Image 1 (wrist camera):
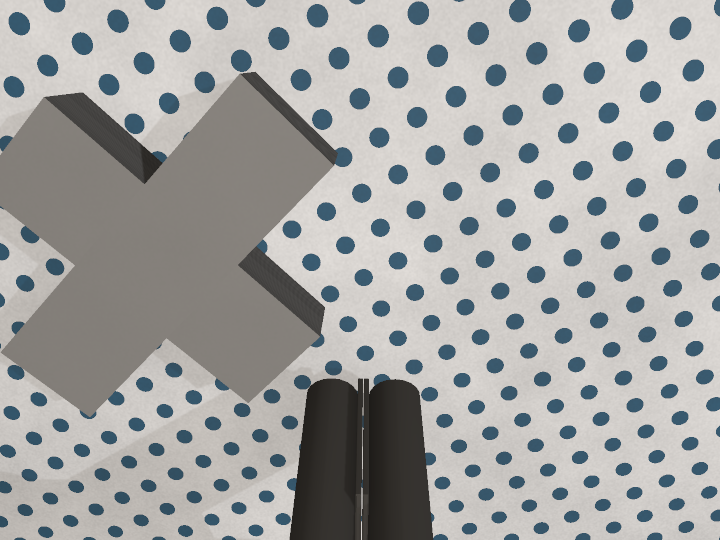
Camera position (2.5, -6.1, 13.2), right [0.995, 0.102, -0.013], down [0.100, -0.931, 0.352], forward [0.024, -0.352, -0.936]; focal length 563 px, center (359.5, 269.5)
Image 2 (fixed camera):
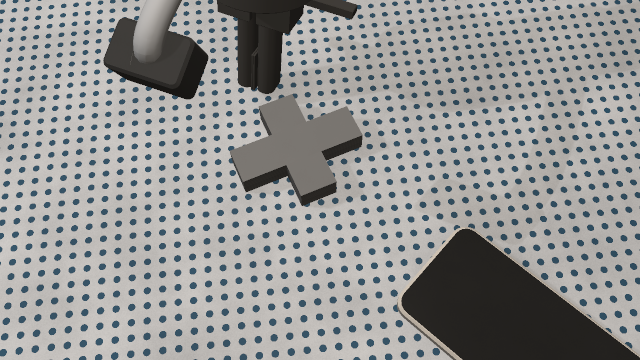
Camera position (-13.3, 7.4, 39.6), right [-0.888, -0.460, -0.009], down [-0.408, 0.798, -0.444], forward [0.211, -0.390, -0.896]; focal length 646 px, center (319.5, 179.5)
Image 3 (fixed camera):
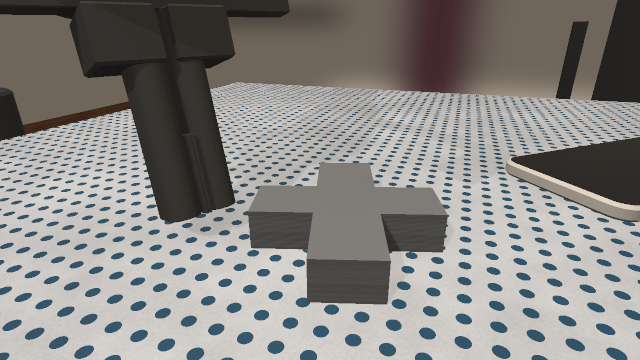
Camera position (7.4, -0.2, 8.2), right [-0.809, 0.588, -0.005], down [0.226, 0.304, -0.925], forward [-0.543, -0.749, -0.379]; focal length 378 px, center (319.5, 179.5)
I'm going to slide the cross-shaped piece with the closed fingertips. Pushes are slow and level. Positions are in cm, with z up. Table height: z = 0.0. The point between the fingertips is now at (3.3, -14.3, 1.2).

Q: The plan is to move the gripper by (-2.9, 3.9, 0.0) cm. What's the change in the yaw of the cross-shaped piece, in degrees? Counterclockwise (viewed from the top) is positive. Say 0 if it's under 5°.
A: 25
